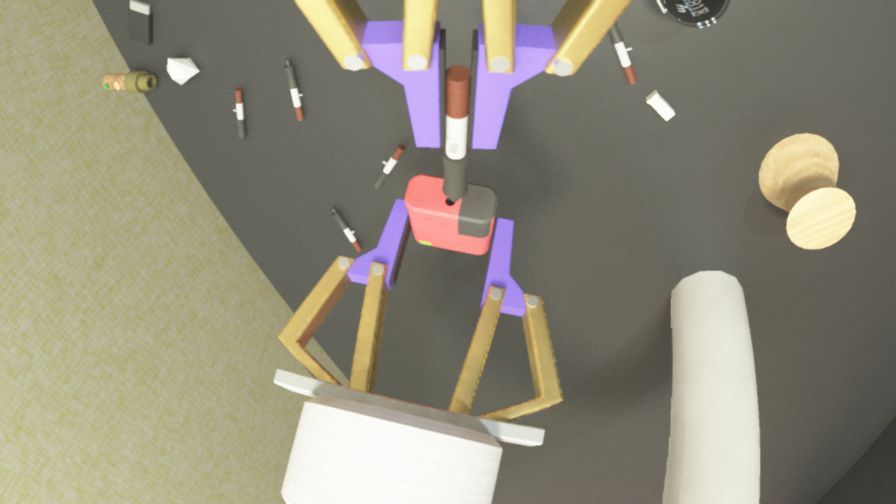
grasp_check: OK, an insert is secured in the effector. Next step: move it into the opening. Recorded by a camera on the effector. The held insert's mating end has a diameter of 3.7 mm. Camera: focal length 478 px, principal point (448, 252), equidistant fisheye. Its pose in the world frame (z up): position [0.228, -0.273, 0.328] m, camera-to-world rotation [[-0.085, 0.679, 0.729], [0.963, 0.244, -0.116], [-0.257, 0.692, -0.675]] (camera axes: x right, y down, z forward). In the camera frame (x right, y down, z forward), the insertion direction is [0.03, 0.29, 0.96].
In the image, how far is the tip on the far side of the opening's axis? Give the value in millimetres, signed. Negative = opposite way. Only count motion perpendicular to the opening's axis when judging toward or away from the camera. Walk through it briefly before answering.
Tip at (454, 197), opening at (450, 201)
Gap along the axis ≈ 12.7 mm
Pushed straight in, it lands at (455, 211)
Its miss has a component of 10.0 px closer to the camera
Scale that way ≈ 2.4 px/mm
Offset = 10.0 / 2.4 = 4.2 mm
Answer: -4.2
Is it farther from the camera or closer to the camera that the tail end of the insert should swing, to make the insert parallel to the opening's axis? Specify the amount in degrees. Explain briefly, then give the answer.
Tip at (454, 197)
50 mm back along its center line: (457, 98)
If it were straight, that would be at (452, 122)
The difference has a component of 26.1 px farther from the camera
At about 3.05 px/mm, that's 26.1 / 3.05 = 8.6 mm
Its tail end leans asin(8.6 / 50) = 10° that way, so its tip points closer to the camera
Answer: closer, 10°
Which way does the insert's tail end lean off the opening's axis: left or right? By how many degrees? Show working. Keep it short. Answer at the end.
Tip at (454, 197)
50 mm back along its center line: (457, 98)
If it were straight, that would be at (452, 122)
The difference has a component of 6.5 px right
At about 3.74 px/mm, that's 6.5 / 3.74 = 1.7 mm
Its tail end leans asin(1.7 / 50) = 2° that way, so its tip points left
Answer: right, 2°
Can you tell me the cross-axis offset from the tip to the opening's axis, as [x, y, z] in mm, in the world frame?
[-1.6, -2.9, -3.1]
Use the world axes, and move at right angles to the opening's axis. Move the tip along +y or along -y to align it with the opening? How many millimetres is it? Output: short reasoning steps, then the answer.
Move right ≈ -1.7 mm, along [-0.12, 0.95, -0.28]
Move farther from the camera ≈ 4.2 mm, along [-0.43, -0.30, -0.85]
y: -1.7 × 0.95 + 4.2 × -0.3 = -2.9 mm
Answer: -y, 2.9 mm
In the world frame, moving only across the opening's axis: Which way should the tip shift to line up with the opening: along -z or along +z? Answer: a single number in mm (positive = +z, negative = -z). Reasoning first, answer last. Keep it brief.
Move right ≈ -1.7 mm, along [-0.12, 0.95, -0.28]
Move farther from the camera ≈ 4.2 mm, along [-0.43, -0.30, -0.85]
z: -1.7 × -0.28 + 4.2 × -0.85 = -3.1 mm
Answer: -3.1
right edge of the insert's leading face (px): (459, 197)
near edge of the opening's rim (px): (450, 206)
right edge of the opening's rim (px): (455, 201)
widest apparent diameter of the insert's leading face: 10 px
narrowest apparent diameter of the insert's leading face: 8 px
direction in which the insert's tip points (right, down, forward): [0.00, 0.45, 0.89]
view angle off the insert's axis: 33°
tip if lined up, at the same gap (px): (449, 187)
